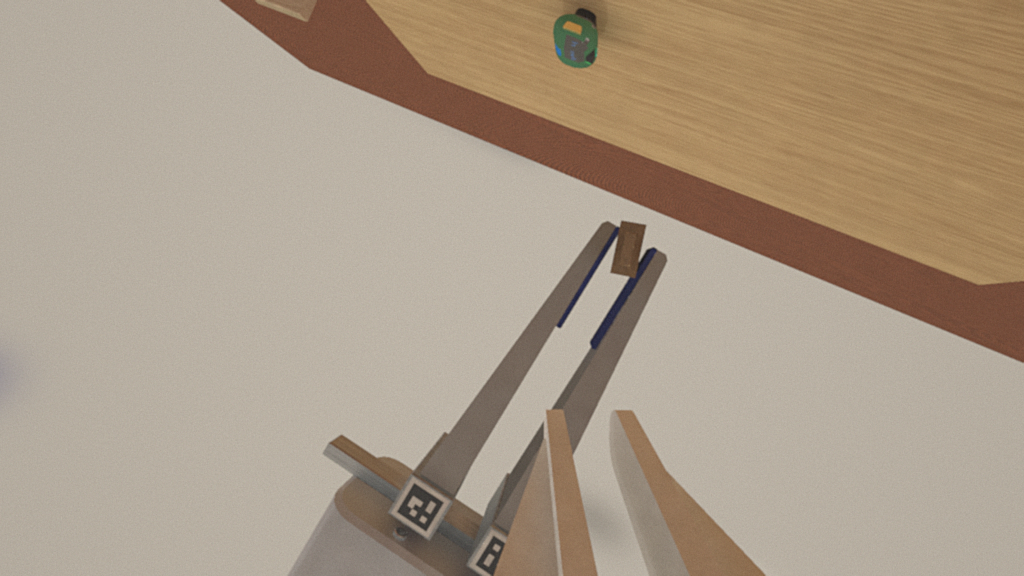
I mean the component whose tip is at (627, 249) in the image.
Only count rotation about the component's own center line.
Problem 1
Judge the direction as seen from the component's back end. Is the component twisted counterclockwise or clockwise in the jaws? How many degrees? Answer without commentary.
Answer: 20° clockwise
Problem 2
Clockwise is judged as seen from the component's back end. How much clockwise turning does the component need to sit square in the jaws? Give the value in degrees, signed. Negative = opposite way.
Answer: -20
